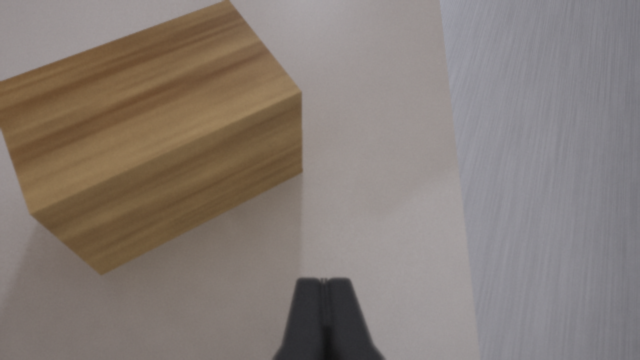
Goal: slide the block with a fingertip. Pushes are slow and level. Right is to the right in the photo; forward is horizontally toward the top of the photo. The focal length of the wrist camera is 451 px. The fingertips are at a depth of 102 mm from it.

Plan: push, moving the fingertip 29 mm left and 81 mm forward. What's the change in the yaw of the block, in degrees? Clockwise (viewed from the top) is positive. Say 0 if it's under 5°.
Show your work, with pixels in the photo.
The push goes from (323, 301) to (232, 47).
In the photo, it goes mostly up.
The center of mass is at (165, 135). Projected to the push's height, it's at (159, 121).
The push's line passes right of the center of mass.
Pushing up, right of the center of mass, turns it counterclockwise.
Answer: -47

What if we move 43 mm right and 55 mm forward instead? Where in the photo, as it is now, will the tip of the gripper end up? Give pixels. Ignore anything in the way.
(470, 115)

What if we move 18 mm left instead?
(242, 301)

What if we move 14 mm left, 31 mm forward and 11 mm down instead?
(272, 204)

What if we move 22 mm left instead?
(226, 302)
